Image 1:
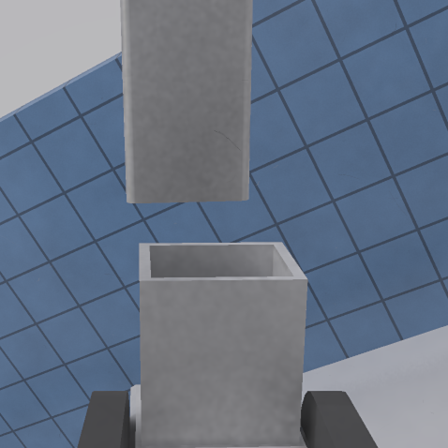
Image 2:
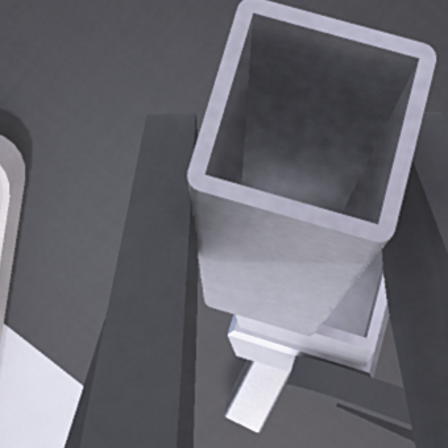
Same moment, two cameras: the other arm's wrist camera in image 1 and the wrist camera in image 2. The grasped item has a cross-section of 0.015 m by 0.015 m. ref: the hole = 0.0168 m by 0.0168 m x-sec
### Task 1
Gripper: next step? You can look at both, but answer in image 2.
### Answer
Tilt the grasped item's rear end 3.0° left, pivoting on its leading end. Shift the grasped item 6.6 mm right and 2.0 mm toward the top of the picture. Then guide it straight in.

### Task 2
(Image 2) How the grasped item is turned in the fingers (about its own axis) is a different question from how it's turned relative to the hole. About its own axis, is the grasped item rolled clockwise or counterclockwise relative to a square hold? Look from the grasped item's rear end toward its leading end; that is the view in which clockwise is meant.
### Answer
clockwise
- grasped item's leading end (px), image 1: (184, 188)
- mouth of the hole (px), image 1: (216, 259)
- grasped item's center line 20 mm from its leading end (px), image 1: (183, 24)
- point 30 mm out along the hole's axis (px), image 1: (221, 6)
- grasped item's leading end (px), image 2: (273, 264)
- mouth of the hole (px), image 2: (322, 259)
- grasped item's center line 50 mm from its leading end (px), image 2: (293, 189)
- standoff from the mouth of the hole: 8.1 mm
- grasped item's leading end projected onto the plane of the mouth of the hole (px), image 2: (274, 274)
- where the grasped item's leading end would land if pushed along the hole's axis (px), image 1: (184, 249)
